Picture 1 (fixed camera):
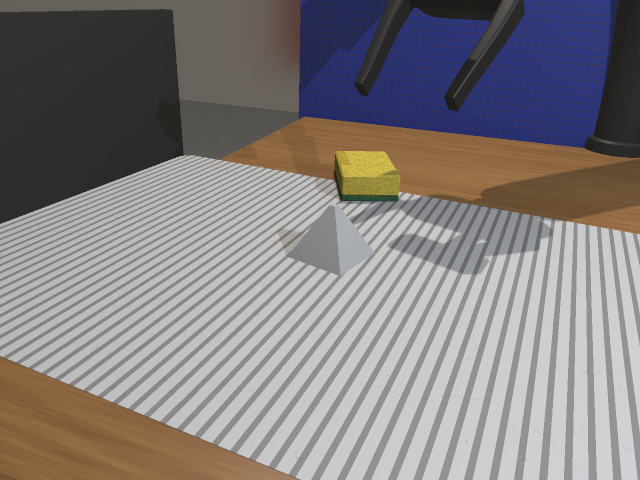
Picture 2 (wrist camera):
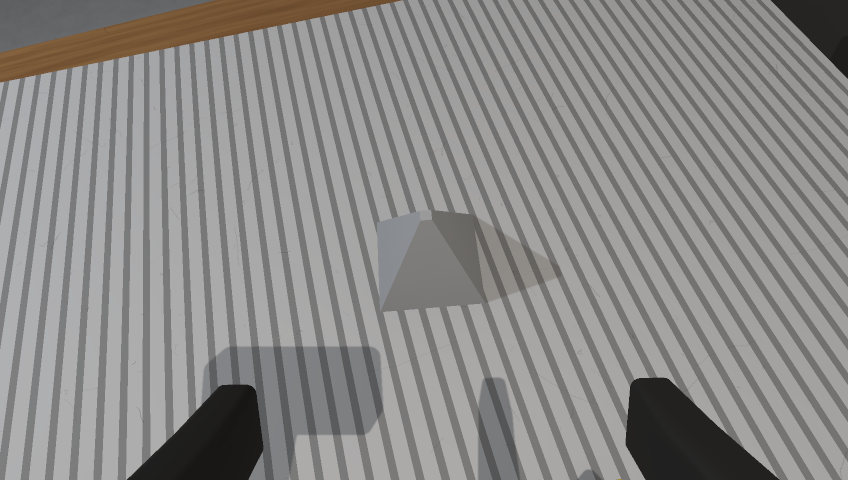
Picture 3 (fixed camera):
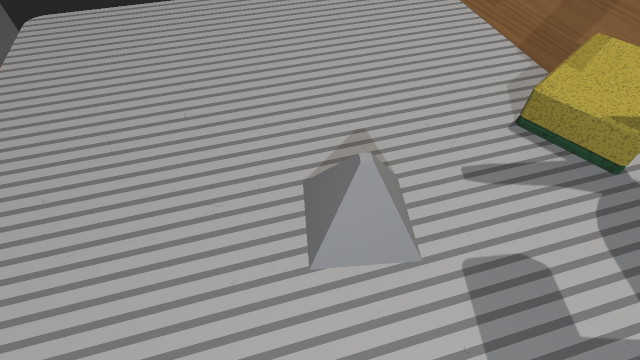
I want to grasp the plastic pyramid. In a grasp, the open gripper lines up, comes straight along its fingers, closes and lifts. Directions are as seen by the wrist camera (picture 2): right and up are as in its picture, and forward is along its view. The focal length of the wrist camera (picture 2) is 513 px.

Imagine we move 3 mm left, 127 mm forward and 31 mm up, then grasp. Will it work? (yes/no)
no

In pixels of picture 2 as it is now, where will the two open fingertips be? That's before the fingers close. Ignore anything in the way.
(338, 263) and (517, 259)
